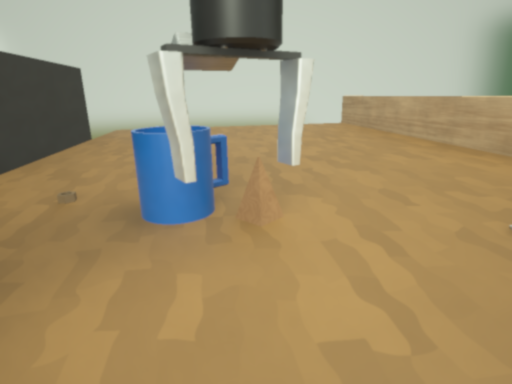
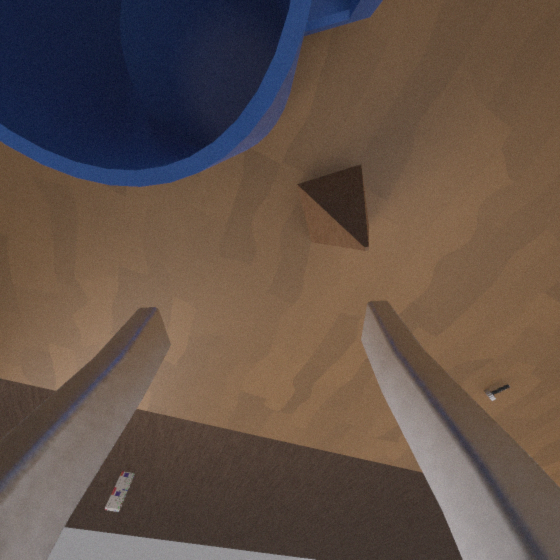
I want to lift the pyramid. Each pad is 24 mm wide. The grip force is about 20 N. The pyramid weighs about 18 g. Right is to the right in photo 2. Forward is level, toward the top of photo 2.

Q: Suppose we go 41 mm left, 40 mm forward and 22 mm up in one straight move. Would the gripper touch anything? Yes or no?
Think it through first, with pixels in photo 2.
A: Path of the gripper's tip: [263, 325] to [118, 269]
Height above the table: 63 mm to 85 mm
Nothing is in the way.
Answer: No
